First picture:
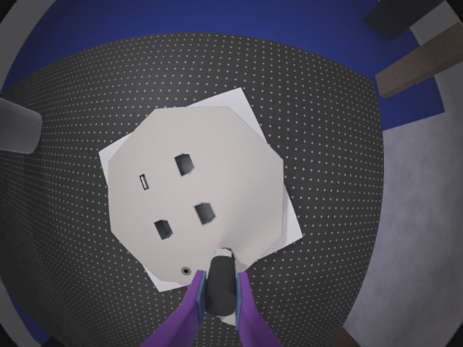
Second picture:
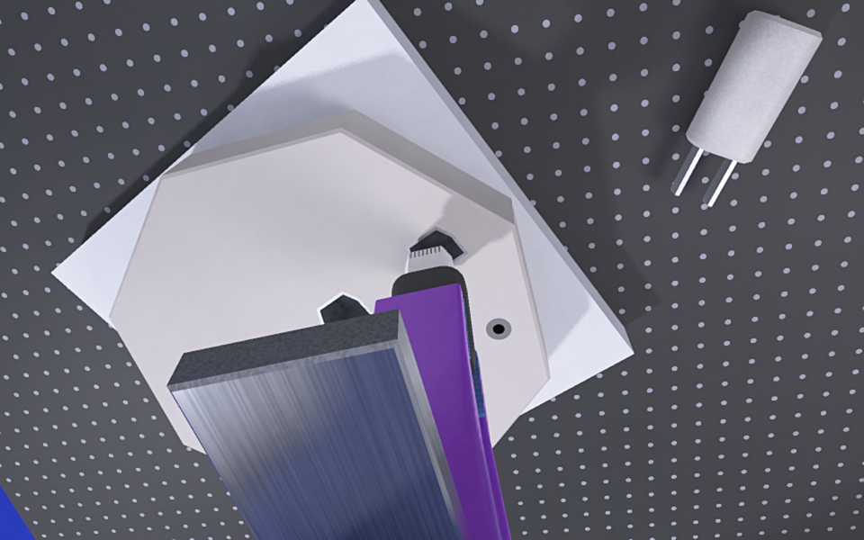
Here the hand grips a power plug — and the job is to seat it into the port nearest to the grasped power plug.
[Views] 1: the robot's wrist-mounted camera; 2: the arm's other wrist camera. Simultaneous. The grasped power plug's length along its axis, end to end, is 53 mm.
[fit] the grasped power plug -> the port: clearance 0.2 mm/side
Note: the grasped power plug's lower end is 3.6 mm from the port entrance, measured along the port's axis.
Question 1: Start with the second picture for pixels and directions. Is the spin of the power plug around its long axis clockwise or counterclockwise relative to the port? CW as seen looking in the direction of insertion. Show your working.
Across its tip, its midline runs from (406, 269) to (452, 259)
Matched to the port, that would run from (410, 276) to (447, 251)
So it's rolled about 25° clockwise
So: clockwise
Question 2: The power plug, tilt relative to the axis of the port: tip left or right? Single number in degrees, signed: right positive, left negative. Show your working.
Tip at (429, 264)
10 mm back along its center line: (429, 280)
If it were straight, that would be at (426, 278)
The difference has a component of 2.9 px right
At about 3.23 px/mm, that's 2.9 / 3.23 = 0.9 mm
Its rear end leans asin(0.9 / 10) = 5° that way, so its tip points left
So: -5
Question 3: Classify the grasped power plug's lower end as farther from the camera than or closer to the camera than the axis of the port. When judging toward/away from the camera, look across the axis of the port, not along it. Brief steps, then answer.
The second picture: tip at (429, 264), port at (433, 252)
The first picture: tip at (223, 257), port at (226, 257)
Let g be the gap along the axis, d the offset away from the second picture's camera, and s the offset to the right in the second picture
s ≈ -1.0 mm
In the second picture it looks 4.0 mm out along the axis: 0.44 g + 0.9 d = 4.0
In the first picture it looks -0.3 mm out along the axis: 0.44 g - 0.42 d + 0.79 s = -0.3
Solving: g = 3.7 mm, d = 2.7 mm
So: farther
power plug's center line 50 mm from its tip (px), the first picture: (220, 300)
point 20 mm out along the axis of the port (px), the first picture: (227, 269)
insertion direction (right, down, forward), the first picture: [-0.08, 0.03, 1.00]
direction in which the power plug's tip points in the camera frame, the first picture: [0.00, -0.03, 1.00]
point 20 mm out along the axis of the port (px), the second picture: (429, 281)
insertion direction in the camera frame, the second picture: [0.07, -0.46, 0.89]
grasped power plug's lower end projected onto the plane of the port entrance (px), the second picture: (429, 259)
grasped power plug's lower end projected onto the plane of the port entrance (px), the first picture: (223, 255)
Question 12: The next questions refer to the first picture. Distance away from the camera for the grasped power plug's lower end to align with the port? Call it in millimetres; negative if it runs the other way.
2.1
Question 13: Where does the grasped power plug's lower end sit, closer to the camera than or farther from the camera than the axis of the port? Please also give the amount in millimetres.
closer, 2.1 mm
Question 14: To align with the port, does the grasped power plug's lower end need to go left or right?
right
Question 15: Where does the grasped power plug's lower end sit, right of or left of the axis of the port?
left
